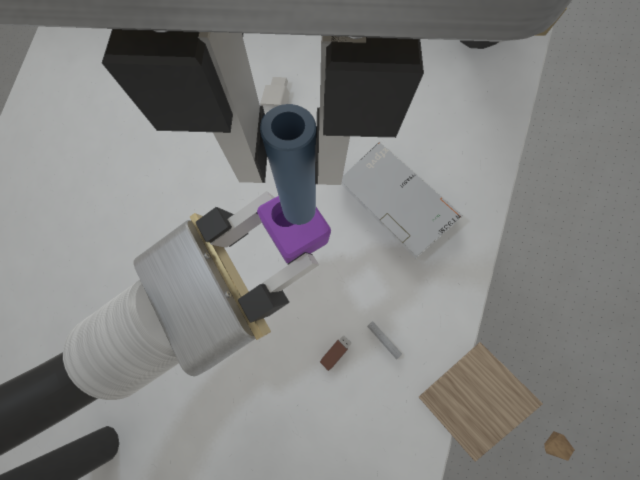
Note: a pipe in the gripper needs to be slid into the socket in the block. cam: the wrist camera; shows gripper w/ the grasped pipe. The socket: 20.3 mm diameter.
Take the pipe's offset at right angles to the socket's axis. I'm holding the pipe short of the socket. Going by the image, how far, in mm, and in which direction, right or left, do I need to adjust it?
9.2 mm, left

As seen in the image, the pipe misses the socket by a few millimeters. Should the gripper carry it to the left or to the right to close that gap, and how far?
To the left, 9.2 mm

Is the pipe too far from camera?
No
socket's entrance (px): (285, 213)
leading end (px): (299, 209)
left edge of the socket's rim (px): (271, 215)
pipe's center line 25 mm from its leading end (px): (296, 190)
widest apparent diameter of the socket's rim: 29 px
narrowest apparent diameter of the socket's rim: 26 px
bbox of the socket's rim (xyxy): [271, 200, 299, 227]
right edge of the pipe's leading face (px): (315, 207)
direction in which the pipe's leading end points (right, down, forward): [-0.02, 0.29, 0.96]
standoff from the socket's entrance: 29.0 mm
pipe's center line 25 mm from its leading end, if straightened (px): (298, 190)
